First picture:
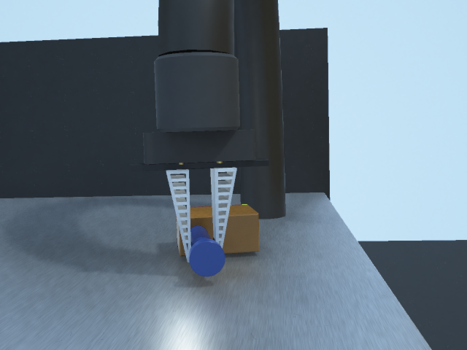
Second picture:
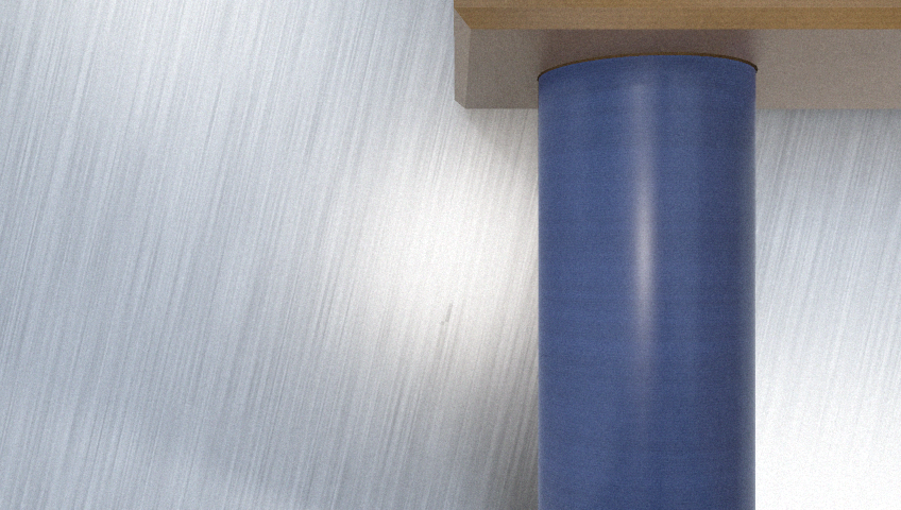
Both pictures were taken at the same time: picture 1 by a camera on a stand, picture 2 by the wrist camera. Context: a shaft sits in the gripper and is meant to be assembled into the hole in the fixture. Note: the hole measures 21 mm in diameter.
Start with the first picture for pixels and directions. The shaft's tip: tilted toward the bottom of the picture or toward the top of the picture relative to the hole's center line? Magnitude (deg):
0°
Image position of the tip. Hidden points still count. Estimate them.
(197, 235)
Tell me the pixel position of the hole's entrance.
(197, 235)
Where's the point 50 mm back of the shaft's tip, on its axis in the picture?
(202, 246)
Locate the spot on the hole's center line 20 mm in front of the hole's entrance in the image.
(199, 239)
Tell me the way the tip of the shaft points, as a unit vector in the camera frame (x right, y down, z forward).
[-0.14, -0.09, 0.99]
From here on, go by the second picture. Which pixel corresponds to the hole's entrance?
(644, 76)
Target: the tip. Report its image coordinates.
(644, 78)
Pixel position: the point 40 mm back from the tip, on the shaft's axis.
(643, 486)
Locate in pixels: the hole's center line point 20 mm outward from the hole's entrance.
(644, 280)
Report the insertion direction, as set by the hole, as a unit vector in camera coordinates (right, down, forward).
[0.00, -1.00, 0.00]
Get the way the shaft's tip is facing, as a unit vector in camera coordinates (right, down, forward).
[0.00, -1.00, -0.01]
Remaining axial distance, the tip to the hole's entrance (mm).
0 mm
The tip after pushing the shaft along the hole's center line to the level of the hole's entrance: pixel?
(644, 76)
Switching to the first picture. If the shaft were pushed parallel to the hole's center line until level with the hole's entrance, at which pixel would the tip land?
(197, 235)
